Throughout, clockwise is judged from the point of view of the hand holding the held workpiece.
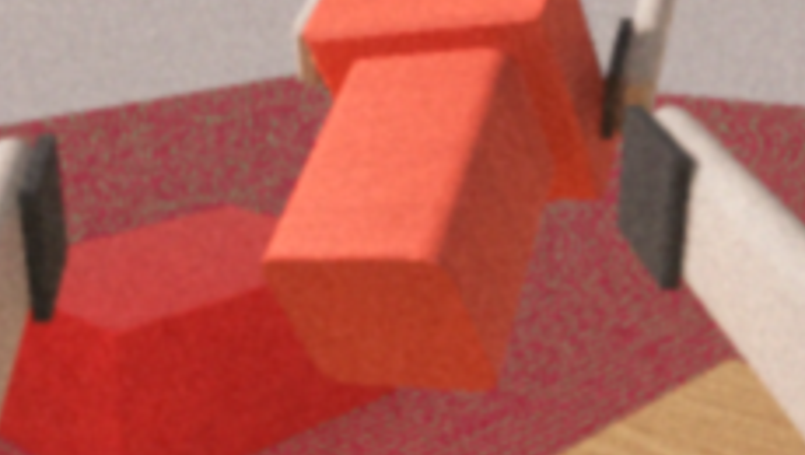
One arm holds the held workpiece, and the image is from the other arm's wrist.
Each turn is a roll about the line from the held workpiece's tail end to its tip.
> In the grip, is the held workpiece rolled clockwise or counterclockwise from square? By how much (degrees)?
17 degrees clockwise

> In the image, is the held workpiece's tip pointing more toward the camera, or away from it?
toward

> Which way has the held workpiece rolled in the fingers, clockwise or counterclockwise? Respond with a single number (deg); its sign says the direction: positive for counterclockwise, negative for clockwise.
-17
